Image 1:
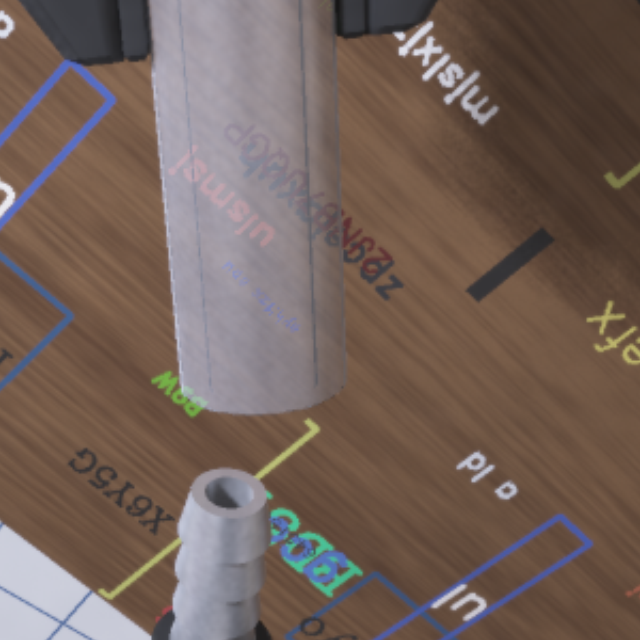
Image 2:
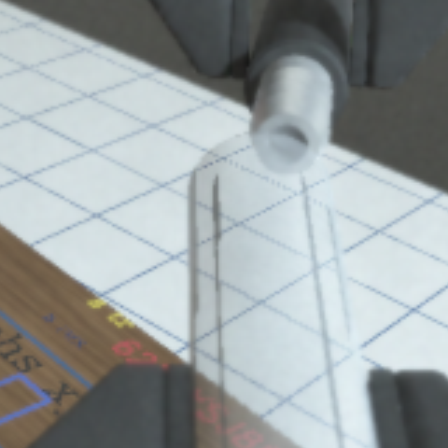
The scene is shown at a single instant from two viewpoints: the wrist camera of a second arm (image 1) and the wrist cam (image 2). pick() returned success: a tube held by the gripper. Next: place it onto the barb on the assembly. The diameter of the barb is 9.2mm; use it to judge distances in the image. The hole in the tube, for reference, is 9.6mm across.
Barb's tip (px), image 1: (229, 492)
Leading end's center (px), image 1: (263, 383)
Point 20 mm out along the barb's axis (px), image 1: (248, 312)
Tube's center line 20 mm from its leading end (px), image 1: (249, 160)
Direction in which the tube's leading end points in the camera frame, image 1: [0.10, 0.92, 0.37]
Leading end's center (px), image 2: (259, 191)
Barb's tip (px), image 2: (287, 144)
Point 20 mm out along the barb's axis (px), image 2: (276, 211)
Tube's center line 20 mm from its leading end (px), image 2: (271, 318)
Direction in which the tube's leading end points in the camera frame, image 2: [-0.01, -0.43, 0.90]
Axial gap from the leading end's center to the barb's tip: 11.9 mm
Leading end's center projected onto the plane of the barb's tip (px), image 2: (266, 153)
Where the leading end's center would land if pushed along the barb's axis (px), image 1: (250, 485)
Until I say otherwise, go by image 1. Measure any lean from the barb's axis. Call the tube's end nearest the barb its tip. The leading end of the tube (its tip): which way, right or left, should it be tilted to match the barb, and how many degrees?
Left, 10°
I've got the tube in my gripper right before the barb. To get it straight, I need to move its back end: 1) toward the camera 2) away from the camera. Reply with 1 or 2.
1
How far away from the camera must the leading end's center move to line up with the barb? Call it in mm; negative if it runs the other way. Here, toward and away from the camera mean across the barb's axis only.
-1.5
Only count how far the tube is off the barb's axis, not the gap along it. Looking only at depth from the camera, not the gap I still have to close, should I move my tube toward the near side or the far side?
Toward the near side.
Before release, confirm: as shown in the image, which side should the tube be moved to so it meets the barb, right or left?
Left
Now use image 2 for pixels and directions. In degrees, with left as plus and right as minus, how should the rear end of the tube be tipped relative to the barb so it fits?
+9°
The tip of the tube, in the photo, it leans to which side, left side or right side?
left
